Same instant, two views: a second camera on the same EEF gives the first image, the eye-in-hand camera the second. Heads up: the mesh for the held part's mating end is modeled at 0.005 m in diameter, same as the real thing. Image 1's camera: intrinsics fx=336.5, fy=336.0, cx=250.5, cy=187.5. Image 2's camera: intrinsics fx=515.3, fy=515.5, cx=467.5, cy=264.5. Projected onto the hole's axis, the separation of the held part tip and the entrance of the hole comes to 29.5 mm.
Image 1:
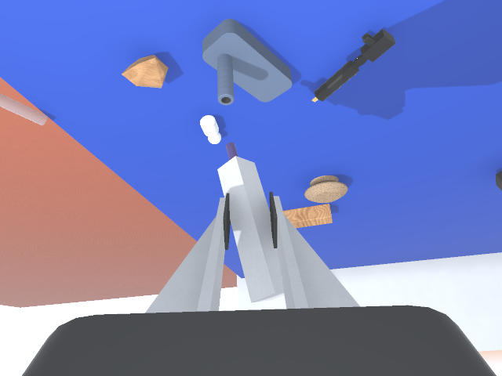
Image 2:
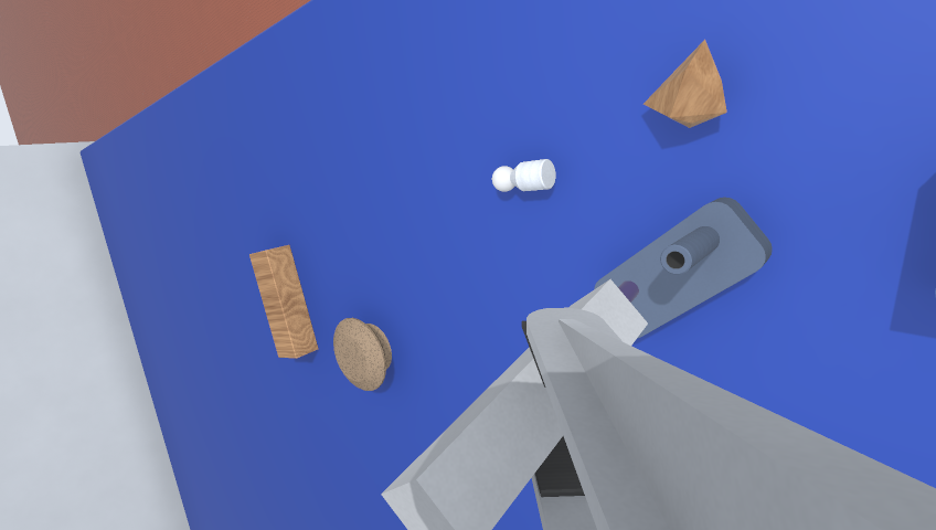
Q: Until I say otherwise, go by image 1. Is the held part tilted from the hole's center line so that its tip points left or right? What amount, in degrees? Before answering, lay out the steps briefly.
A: Tip at (230, 144)
50 mm back along its center line: (253, 228)
If it were straight, that would be at (233, 231)
The difference has a component of 20.8 px right
At about 2.08 px/mm, that's 20.8 / 2.08 = 10.0 mm
Its back end leans asin(10.0 / 50) = 12° that way, so its tip points left
So: 12 degrees left
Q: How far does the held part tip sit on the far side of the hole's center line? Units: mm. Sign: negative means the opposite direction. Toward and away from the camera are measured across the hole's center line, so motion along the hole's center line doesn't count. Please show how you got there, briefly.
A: Image 1: tip at (230, 144), hole at (226, 100)
Image 2: tip at (630, 288), hole at (675, 260)
Let g be the gap along the axis, d the offset away from image 1's camera, and s the offset to the right in image 1
s ≈ 1.5 mm
In image 1 it looks 23.6 mm out along the axis: 0.75 g + 0.66 d = 23.6
In image 2 it looks -0.6 mm across the axis (down is positive): -0.72 d + 0.69 s = -0.6
Solving: g = 29.5 mm, d = 2.3 mm
So: 2.3
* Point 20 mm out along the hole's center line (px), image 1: (226, 128)
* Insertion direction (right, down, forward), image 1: [-0.06, -0.89, 0.44]
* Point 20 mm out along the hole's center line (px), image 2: (651, 276)
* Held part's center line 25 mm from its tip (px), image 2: (587, 336)
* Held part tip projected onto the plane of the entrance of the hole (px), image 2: (667, 263)
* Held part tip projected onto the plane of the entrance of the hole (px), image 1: (228, 102)
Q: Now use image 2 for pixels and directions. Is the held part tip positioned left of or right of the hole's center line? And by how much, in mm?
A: 2.2 mm left
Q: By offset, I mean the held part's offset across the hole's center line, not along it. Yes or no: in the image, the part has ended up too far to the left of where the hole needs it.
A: Yes
